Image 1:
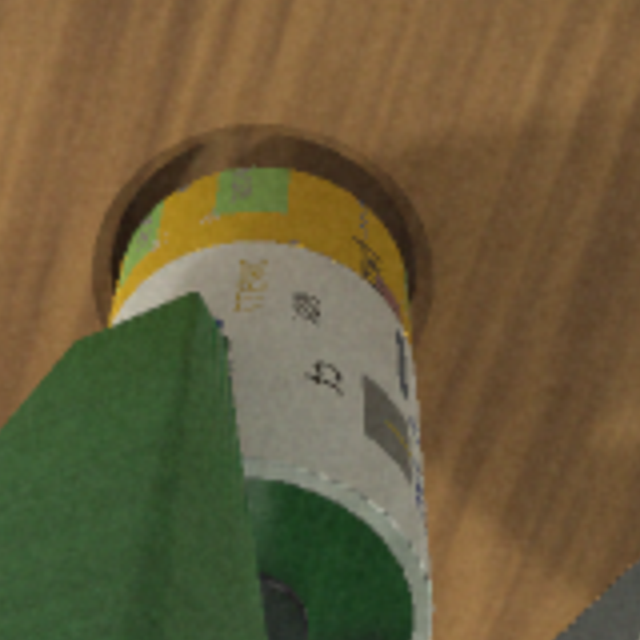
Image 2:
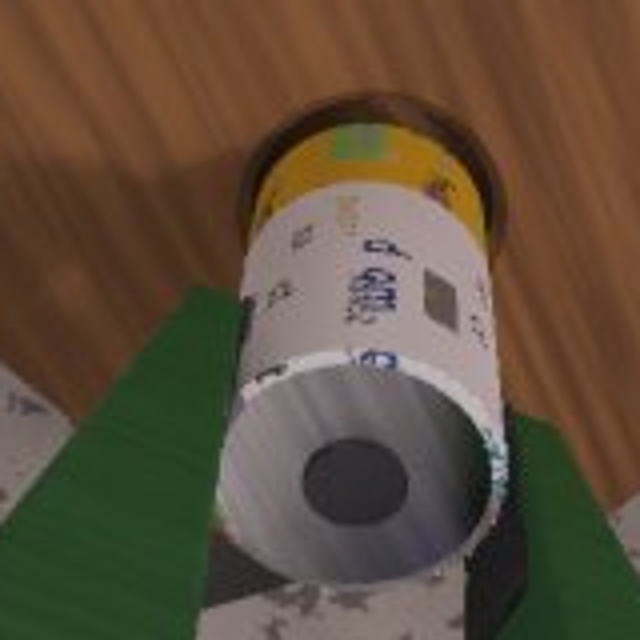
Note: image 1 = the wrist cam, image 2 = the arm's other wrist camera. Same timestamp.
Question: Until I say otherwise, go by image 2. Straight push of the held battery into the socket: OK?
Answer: Yes. It's lined up and straight, so guide it straight in.
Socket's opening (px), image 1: (262, 282)
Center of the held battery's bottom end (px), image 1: (263, 298)
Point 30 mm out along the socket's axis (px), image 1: (252, 415)
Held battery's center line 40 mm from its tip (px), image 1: (249, 489)
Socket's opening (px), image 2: (371, 217)
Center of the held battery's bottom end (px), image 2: (369, 228)
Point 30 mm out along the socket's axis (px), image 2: (366, 320)
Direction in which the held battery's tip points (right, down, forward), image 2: [0.00, -0.36, 0.93]
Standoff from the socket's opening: 3.6 mm
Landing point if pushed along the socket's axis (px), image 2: (369, 217)
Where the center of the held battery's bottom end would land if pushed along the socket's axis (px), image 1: (264, 284)
